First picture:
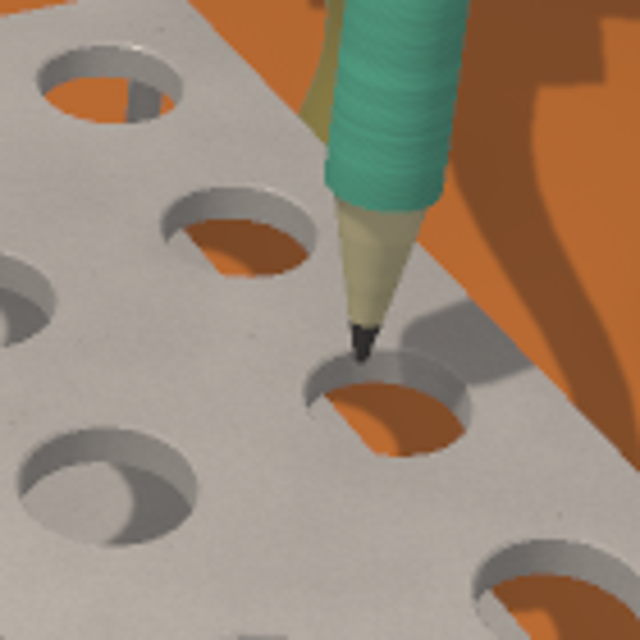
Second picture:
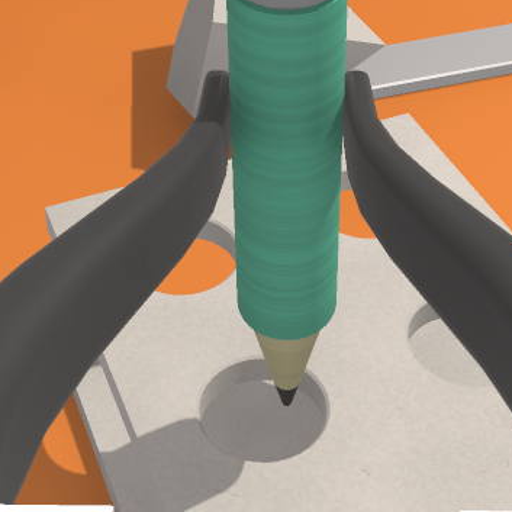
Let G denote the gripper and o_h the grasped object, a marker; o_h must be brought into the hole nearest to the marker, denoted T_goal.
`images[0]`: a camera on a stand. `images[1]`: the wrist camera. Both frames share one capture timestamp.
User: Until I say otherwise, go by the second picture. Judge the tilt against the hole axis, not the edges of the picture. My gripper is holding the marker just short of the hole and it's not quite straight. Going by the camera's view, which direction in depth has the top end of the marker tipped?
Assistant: Toward the camera

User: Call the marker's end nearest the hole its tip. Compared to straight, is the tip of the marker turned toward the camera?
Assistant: No

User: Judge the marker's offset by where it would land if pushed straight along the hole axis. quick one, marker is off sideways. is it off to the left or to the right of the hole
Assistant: to the right

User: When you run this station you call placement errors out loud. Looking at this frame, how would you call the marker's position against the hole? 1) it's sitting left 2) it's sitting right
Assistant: 2

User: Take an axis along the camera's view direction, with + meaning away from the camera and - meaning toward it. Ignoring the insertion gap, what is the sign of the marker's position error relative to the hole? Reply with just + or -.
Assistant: -

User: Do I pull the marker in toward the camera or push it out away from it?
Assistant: Push it out away from the camera, 2.2 mm.

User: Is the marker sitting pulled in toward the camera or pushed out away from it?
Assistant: Pulled in toward the camera, 2.2 mm.
